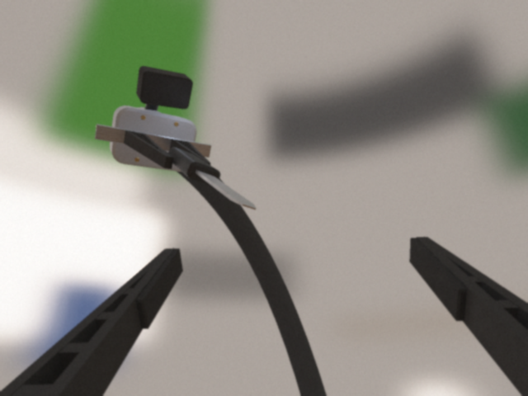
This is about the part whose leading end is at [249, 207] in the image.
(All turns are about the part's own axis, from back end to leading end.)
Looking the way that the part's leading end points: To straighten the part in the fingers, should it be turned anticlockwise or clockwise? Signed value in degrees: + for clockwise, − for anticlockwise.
+12

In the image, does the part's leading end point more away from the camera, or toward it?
toward
